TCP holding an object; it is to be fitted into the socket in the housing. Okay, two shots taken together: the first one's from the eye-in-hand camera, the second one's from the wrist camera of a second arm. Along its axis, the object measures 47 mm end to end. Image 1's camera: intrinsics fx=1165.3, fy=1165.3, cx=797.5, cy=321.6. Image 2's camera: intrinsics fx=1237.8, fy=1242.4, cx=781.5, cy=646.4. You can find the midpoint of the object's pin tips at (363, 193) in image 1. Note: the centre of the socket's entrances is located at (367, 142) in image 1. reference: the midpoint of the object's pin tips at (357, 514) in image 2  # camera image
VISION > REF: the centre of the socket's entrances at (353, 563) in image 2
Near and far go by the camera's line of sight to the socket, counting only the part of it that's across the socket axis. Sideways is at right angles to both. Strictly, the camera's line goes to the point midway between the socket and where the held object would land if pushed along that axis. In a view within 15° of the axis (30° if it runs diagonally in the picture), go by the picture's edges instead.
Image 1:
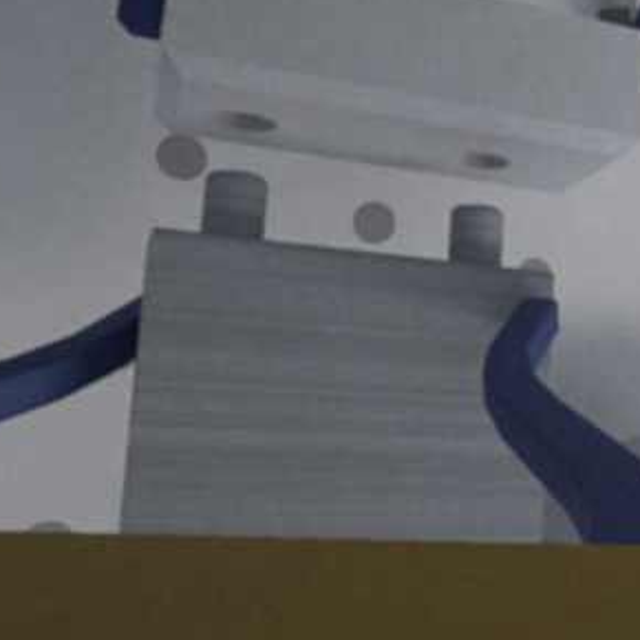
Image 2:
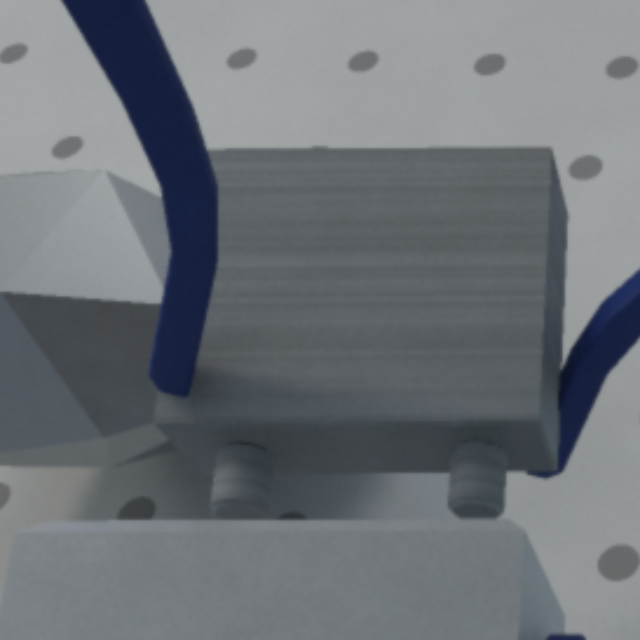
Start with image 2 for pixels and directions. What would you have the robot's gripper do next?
It's lined up and straight, so slide it straight in.

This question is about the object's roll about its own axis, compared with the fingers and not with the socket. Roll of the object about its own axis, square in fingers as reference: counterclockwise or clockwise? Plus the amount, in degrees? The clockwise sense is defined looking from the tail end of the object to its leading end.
30° clockwise
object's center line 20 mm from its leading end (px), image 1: (351, 356)
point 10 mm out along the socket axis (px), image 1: (360, 221)
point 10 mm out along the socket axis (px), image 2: (361, 485)
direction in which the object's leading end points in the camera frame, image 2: [0.02, 0.95, -0.30]
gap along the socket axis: 6.4 mm
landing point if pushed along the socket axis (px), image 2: (352, 564)
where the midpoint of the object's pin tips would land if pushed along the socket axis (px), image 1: (367, 142)

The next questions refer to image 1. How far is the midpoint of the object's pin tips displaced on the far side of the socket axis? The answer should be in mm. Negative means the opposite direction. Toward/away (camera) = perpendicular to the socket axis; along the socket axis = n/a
0.2
